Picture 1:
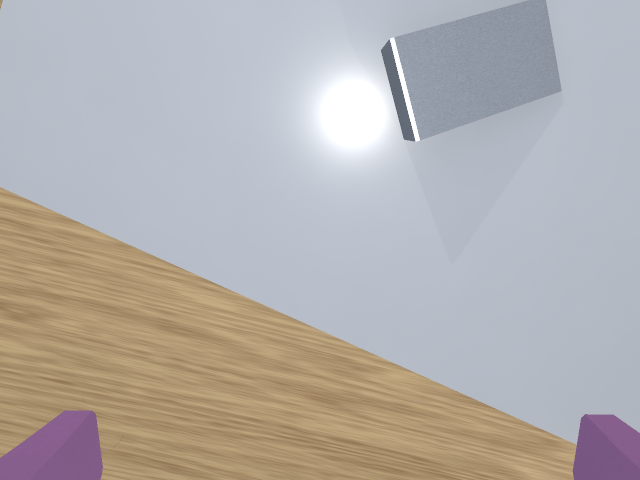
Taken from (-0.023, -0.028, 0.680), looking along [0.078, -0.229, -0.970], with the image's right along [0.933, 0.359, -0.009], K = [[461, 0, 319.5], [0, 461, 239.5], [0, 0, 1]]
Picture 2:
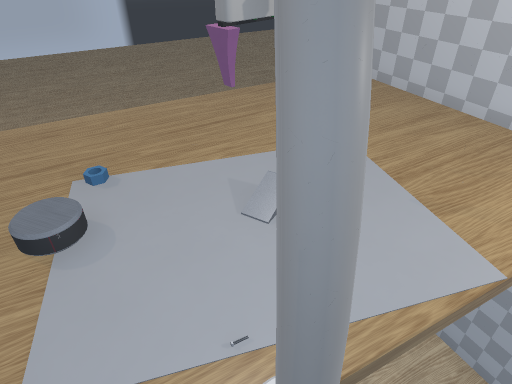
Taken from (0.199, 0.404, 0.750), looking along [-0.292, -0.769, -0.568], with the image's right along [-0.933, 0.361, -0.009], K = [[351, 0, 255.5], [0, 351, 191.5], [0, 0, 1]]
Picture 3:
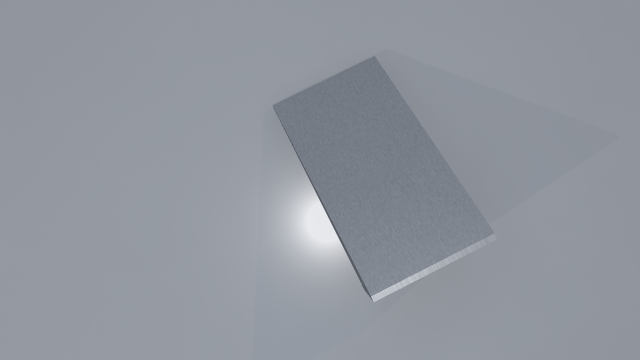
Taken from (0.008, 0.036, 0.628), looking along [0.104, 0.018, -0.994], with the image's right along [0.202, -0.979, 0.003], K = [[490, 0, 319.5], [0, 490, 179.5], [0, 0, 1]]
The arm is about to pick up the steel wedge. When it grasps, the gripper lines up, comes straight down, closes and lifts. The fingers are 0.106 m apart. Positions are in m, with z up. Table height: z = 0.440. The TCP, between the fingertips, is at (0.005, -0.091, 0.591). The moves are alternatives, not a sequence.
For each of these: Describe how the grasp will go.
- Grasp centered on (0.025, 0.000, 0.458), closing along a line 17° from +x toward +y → It slips out of the fingers as they lift.
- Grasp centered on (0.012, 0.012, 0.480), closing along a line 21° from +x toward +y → The fingers miss it, and close on air.
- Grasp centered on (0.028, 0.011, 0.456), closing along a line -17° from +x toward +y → It slips out of the fingers as they lift.
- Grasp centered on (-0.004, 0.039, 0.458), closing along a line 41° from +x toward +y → The fingers miss it, and close on air.
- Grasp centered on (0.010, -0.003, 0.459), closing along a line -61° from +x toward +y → It's held firmly, and lifts cleanly.
